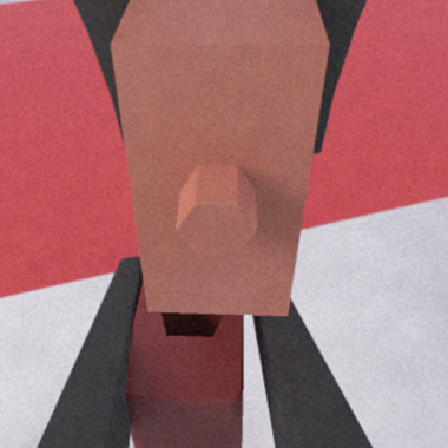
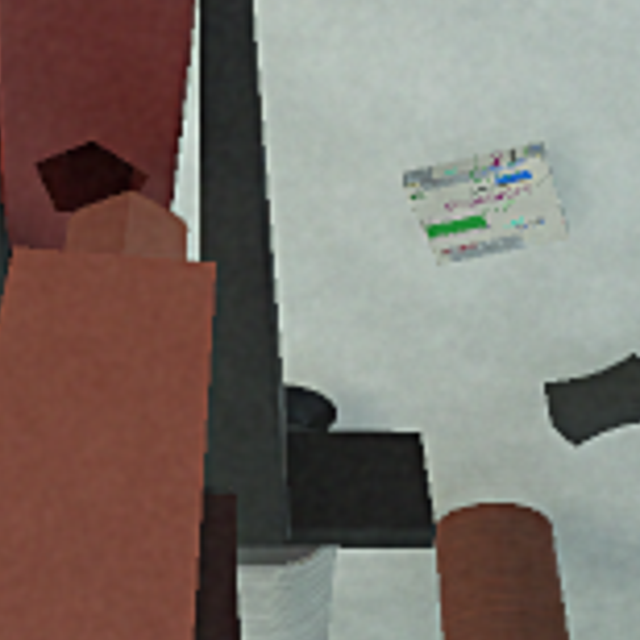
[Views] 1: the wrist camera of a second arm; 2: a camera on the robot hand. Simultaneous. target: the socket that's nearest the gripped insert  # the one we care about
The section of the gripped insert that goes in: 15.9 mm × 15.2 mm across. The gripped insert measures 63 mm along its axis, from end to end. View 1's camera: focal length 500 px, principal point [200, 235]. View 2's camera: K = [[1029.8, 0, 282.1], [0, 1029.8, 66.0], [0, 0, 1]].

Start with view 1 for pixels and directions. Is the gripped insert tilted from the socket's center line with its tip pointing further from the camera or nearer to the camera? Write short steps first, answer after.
Tip at [220, 289]
50 mm back along its center line: [222, 69]
If it were straight, that would be at [214, 59]
The difference has a component of 9.5 px nearer to the camera
At about 2.48 px/mm, that's 9.5 / 2.48 = 3.8 mm
Its tail end leans asin(3.8 / 50) = 4° that way, so its tip points further from the camera
Answer: Further

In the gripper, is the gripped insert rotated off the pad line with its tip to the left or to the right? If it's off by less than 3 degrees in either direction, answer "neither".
neither

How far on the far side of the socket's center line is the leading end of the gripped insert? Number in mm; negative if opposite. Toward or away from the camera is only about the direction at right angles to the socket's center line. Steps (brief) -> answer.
View 1: tip at [220, 289], socket at [192, 312]
View 2: tip at [130, 224], socket at [91, 182]
Let g be the gap along the axis, d the offset away from view 1's camera, and s the offset to the right in view 1
s ≈ 6.4 mm
In view 1 it looks 4.4 mm out along the axis: 0.67 g + 0.74 d - 0.03 s = 4.4
In view 2 it looks 4.5 mm out along the axis: 0.74 g - 0.66 d - 0.15 s = 4.5
Solving: g = 7.1 mm, d = -0.3 mm
Answer: -0.3

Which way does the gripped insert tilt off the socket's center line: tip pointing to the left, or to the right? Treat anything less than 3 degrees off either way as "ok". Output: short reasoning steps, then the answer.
Tip at [220, 289]
50 mm back along its center line: [222, 69]
If it were straight, that would be at [214, 59]
The difference has a component of 6.4 px to the right
At about 6.65 px/mm, that's 6.4 / 6.65 = 1.0 mm
Its tail end leans asin(1.0 / 50) = 1° that way, so its tip points to the left
Answer: ok
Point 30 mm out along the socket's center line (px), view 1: [183, 204]
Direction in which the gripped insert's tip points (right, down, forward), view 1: [0.02, 0.72, 0.69]
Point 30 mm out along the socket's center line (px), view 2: [52, 364]
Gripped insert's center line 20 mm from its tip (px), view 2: [113, 354]
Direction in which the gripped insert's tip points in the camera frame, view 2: [0.00, -0.70, 0.71]
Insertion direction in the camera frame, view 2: [0.02, -0.65, 0.76]
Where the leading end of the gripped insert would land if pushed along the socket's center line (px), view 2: [136, 185]
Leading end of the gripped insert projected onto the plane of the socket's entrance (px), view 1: [220, 311]
